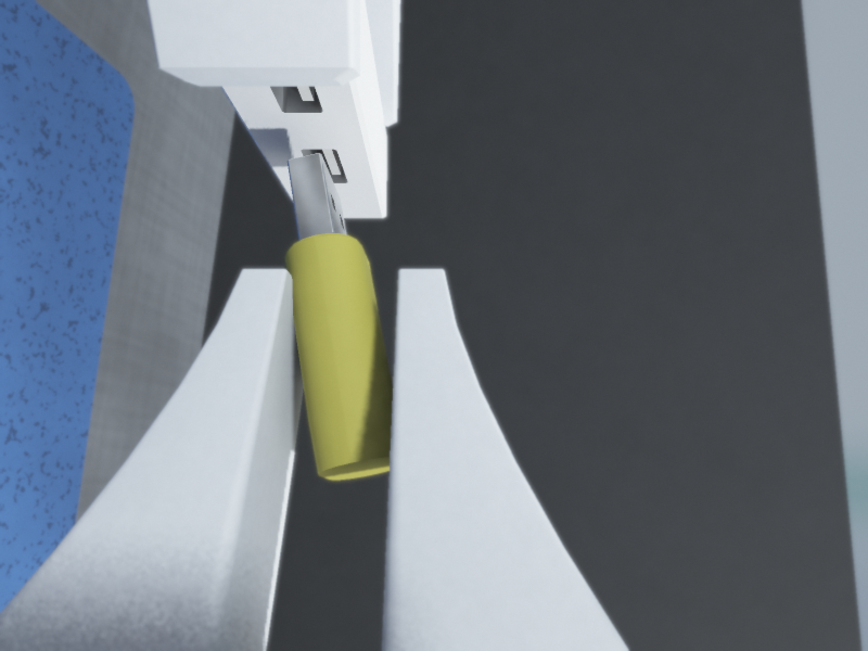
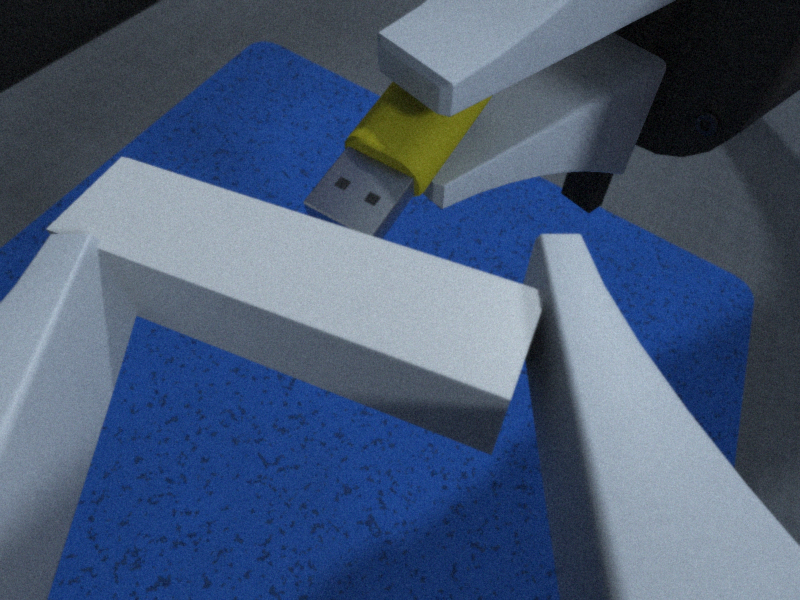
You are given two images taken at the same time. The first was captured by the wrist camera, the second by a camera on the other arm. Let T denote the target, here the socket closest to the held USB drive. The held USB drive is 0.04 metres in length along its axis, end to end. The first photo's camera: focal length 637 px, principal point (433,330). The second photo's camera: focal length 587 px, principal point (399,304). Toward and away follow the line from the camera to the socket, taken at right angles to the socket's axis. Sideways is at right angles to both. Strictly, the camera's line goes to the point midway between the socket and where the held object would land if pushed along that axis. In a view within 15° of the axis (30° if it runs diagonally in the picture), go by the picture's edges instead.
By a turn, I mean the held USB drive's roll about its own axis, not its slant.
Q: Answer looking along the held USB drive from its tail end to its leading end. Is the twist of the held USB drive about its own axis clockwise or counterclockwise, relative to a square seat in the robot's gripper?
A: counterclockwise
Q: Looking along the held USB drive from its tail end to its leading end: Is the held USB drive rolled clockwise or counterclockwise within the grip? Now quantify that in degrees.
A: 4° counterclockwise
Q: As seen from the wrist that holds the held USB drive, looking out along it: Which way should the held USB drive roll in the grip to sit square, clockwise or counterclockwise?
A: clockwise
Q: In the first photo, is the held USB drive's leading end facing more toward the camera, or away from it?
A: away
